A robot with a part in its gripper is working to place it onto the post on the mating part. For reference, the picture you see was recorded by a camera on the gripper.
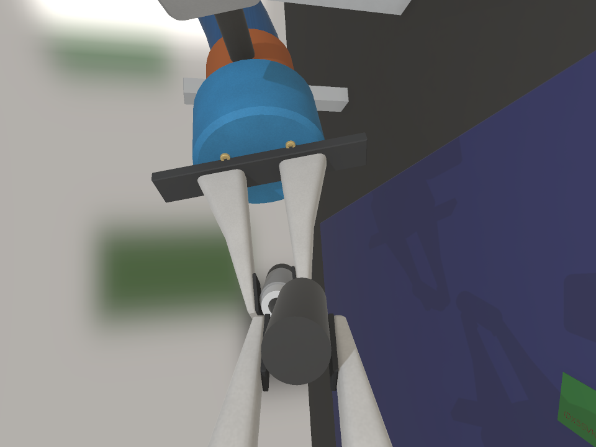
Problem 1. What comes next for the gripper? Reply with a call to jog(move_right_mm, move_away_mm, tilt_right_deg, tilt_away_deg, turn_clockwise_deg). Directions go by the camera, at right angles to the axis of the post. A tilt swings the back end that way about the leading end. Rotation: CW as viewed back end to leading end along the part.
jog(-8.9, 9.7, 2, 0, 0)
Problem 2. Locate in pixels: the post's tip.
(276, 310)
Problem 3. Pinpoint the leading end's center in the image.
(302, 301)
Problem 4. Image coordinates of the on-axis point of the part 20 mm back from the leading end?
(299, 321)
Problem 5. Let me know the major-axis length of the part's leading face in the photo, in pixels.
49
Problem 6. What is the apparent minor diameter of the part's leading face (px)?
47
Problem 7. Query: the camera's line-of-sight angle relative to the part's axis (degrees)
16
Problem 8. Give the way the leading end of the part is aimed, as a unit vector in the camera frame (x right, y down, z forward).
[0.04, -0.07, 1.00]
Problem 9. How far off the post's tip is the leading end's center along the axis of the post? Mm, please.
18.6 mm
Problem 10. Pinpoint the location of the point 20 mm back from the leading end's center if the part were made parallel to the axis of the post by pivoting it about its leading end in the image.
(302, 321)
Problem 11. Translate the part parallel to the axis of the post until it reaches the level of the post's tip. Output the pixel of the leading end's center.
(301, 287)
